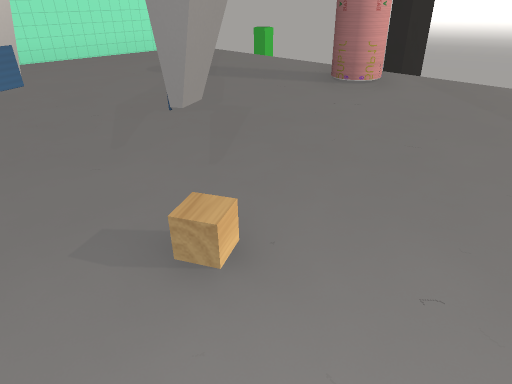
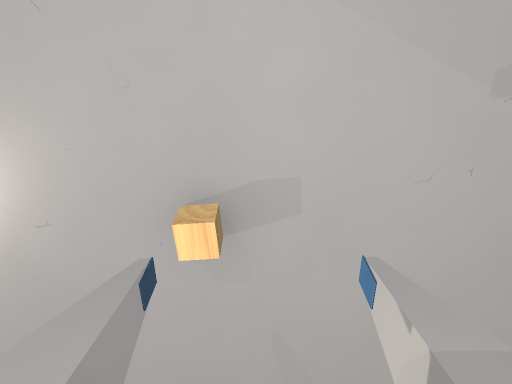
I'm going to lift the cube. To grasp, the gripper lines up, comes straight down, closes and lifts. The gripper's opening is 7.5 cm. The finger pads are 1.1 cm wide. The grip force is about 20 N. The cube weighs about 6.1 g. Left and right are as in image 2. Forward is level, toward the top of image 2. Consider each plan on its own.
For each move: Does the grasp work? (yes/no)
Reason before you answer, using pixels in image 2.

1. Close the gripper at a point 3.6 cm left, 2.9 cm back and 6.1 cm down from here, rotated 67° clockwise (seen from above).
Open fingertips: (158, 189) and (222, 294)
Their height above the table: 0.9 cm
Way in: clear.
The fingers overlap it by 1.3 cm from their tips.
Width at the pads: 2.2 cm
Once gripped, the pads press on it about 5° from head-on.
Weight: about 6.1 g
Center of mass: (199, 231), 0.9 cm horizontally from the middle of where it's gripped
The pads can hold that.
Answer: yes

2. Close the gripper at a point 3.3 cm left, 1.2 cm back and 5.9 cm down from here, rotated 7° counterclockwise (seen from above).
Open fingertips: (126, 229) and (264, 213)
Their height above the table: 1.1 cm
Way in: clear.
The fingers overlap it by 1.1 cm from their tips.
Width at the pads: 2.1 cm
Once gripped, the pads press on it head-on.
Weight: about 6.1 g
Center of mass: (199, 231), 0.7 cm horizontally from the middle of where it's gripped
The pads can hold that.
Answer: yes
